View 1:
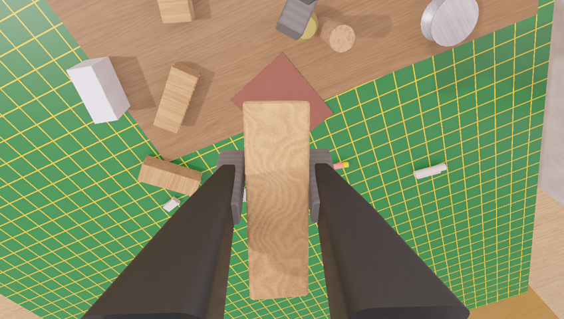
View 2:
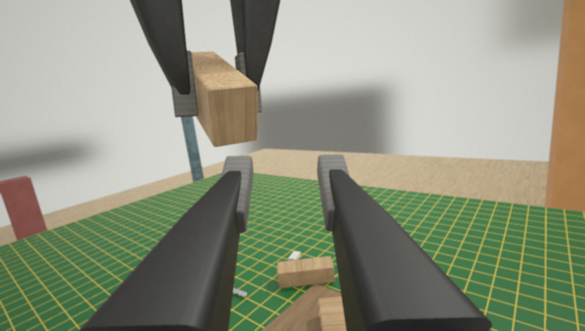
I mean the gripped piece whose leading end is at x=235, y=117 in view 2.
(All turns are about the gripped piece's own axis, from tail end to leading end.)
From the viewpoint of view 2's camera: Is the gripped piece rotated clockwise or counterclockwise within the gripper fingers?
Counterclockwise
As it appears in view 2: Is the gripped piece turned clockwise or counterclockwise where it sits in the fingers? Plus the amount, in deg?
Counterclockwise, 4.4 degrees
